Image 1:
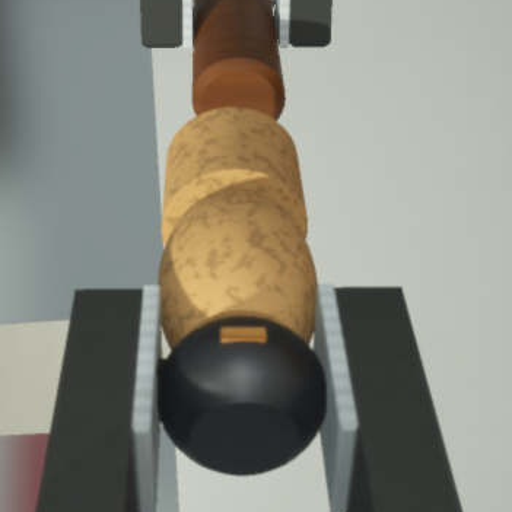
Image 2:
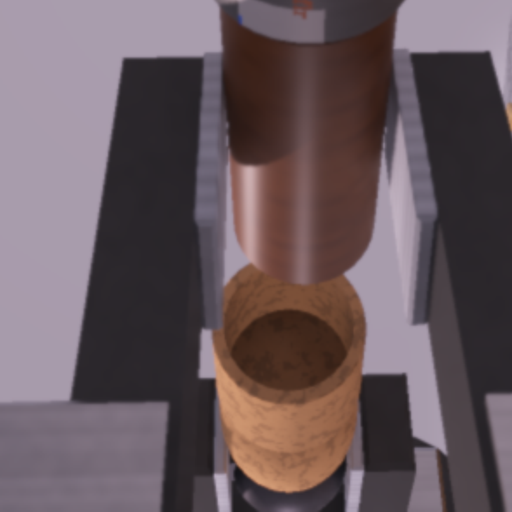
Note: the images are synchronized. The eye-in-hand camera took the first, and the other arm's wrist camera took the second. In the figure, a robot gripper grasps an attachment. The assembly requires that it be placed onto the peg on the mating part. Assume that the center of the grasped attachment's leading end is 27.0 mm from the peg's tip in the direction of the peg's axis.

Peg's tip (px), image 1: [239, 104]
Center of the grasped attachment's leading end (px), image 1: [231, 163]
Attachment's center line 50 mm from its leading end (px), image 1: [240, 357]
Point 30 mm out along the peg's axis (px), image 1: [244, 184]
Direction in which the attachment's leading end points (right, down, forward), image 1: [-0.02, -0.53, 0.85]
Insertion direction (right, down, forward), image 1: [-0.02, -0.53, 0.85]
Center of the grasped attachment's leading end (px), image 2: [288, 324]
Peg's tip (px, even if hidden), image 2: [303, 224]
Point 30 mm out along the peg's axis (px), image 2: [301, 315]
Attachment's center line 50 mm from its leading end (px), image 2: [288, 438]
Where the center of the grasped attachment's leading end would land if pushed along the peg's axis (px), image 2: [289, 241]
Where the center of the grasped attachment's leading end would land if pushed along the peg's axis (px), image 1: [228, 93]
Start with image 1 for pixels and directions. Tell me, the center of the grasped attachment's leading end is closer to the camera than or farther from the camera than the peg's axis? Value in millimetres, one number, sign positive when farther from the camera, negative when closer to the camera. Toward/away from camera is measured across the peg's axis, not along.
-2.8
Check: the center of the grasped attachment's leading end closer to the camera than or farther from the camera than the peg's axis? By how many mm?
Closer, 2.8 mm
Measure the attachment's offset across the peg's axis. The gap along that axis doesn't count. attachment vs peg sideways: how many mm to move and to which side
2.1 mm, right
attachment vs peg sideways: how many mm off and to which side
2.1 mm, left
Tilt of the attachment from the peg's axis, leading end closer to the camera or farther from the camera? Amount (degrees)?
0°
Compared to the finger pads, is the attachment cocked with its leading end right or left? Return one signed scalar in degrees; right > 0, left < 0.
0
